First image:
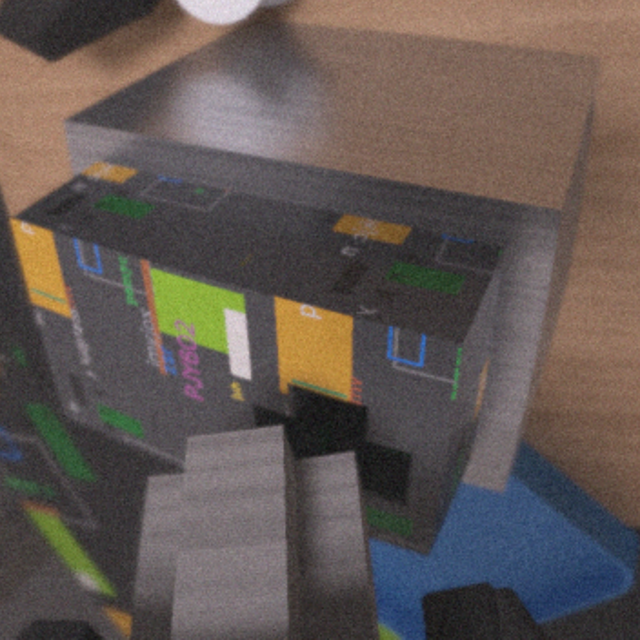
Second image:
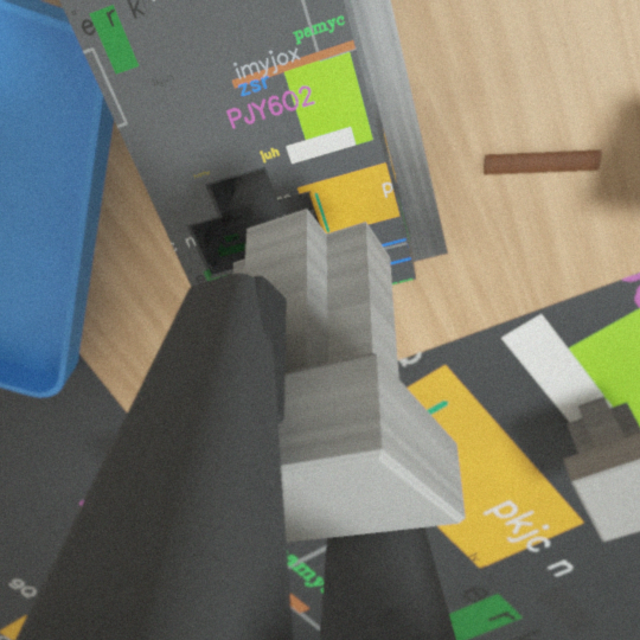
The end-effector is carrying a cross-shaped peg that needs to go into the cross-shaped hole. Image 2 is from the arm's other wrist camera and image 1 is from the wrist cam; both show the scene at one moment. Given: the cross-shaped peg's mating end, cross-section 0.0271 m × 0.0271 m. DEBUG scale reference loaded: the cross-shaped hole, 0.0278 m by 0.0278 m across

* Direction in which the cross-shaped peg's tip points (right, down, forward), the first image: [0.00, -0.49, 0.87]
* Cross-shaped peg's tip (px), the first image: (258, 490)
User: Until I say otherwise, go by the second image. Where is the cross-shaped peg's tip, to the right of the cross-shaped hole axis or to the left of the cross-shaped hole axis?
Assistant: Right
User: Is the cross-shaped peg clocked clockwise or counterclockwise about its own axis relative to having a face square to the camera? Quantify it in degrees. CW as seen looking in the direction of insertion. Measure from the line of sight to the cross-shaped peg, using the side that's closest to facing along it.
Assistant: 27° counterclockwise
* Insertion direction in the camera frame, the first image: [0.48, -0.39, 0.78]
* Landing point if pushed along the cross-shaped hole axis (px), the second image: (318, 218)
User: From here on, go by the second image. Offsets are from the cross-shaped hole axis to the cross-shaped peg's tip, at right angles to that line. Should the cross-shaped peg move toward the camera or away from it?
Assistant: away
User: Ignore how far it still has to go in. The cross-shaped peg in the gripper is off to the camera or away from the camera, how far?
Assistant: To the camera, 8 mm.
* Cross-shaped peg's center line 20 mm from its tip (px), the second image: (311, 353)
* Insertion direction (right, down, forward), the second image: [0.08, -0.53, 0.84]
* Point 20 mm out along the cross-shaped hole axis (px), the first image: (270, 544)
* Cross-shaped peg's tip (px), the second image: (311, 260)
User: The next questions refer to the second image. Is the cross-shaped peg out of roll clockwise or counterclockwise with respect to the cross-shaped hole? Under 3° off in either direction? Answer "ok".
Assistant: Counterclockwise
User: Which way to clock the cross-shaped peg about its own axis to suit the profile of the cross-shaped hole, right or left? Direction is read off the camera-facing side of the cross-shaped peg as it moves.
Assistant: Right
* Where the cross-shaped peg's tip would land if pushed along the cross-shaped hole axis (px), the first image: (324, 395)
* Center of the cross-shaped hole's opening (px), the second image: (258, 236)
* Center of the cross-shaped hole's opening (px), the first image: (327, 456)
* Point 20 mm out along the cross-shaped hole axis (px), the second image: (243, 278)
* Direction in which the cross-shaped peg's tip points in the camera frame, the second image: [0.00, -0.87, 0.49]
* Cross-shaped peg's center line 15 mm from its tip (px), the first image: (258, 588)
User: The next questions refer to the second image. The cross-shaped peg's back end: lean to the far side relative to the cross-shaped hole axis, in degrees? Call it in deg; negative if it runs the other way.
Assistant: 27
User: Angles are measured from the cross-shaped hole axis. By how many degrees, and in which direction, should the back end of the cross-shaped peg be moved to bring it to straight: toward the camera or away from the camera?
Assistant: 27°, toward the camera
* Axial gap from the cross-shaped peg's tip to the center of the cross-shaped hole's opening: 21 mm
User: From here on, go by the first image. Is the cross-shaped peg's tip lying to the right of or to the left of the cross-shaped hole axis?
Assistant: Left
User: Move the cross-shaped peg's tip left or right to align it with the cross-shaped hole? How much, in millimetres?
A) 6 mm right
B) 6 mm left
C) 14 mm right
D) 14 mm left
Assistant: A
